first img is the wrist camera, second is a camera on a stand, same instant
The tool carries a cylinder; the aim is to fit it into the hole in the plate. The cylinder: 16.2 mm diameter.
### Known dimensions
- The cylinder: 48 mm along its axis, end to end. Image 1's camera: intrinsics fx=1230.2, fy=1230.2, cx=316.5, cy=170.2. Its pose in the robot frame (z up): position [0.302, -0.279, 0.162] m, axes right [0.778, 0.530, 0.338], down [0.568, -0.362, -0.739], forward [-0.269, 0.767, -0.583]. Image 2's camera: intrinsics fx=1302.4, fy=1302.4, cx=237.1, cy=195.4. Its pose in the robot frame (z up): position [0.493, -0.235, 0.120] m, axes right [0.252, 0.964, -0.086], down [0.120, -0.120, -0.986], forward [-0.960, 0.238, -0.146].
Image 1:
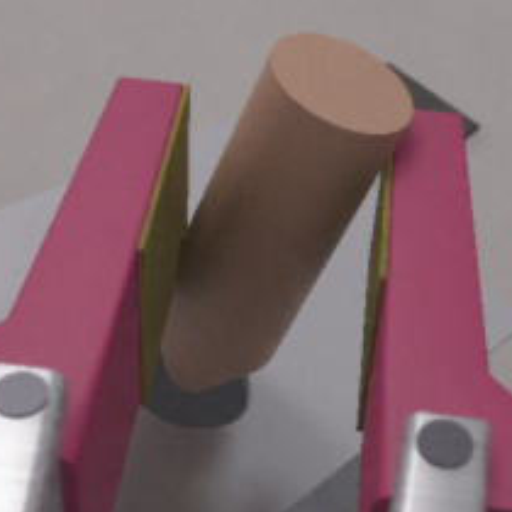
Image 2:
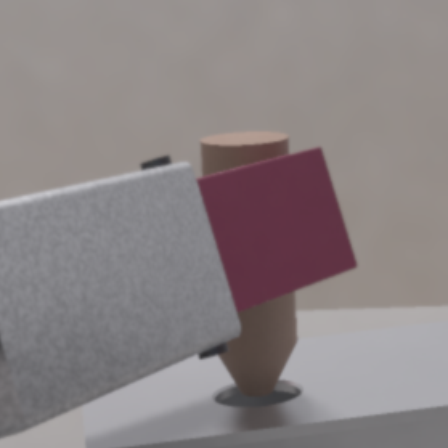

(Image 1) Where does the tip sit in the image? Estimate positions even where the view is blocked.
[189, 372]
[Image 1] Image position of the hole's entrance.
[189, 374]
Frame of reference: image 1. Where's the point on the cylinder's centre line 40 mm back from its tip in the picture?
[311, 141]
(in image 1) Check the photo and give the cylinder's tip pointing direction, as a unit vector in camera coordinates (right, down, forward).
[-0.39, 0.72, 0.58]
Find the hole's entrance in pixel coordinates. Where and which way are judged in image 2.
[257, 392]
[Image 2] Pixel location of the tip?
[257, 391]
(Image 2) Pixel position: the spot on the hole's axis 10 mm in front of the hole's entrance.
[253, 341]
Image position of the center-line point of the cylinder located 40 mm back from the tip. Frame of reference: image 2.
[246, 183]
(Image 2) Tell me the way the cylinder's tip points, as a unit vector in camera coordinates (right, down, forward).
[0.05, 0.98, 0.19]
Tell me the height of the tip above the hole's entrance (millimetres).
0.3 mm
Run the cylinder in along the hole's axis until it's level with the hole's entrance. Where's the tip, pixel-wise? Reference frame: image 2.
[257, 392]
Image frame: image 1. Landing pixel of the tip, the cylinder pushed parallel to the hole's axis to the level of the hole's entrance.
[189, 374]
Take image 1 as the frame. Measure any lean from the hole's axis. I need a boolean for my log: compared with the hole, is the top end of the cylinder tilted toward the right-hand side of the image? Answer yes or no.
yes
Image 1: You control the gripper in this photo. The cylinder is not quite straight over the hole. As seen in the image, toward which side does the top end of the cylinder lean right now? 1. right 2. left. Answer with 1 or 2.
1
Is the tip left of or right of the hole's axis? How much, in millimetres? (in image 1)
0.0 mm
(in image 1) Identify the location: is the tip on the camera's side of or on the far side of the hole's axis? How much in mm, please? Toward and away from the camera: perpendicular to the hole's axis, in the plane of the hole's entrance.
Camera's side, 0.1 mm
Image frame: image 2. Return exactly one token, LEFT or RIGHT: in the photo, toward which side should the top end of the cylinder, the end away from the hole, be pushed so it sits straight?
LEFT
